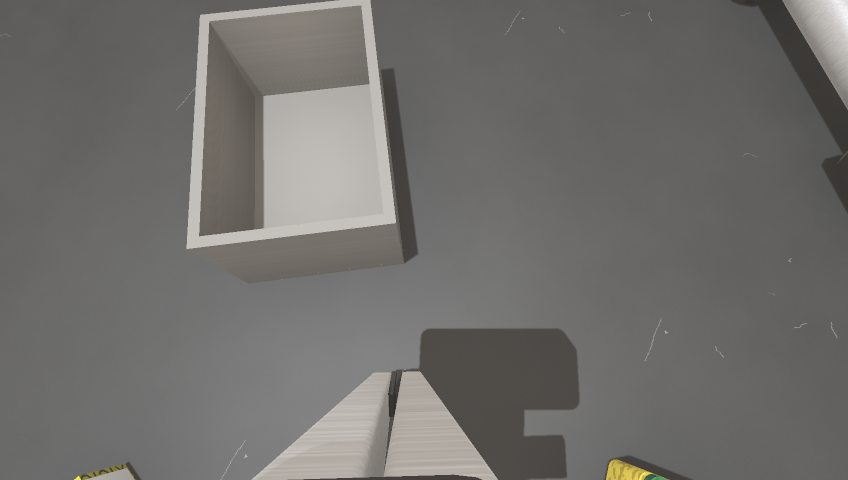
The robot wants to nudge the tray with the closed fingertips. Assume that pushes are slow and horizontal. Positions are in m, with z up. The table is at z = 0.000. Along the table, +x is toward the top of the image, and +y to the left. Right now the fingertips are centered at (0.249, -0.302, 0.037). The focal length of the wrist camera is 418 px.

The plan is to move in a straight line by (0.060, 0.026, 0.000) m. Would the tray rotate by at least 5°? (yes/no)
no
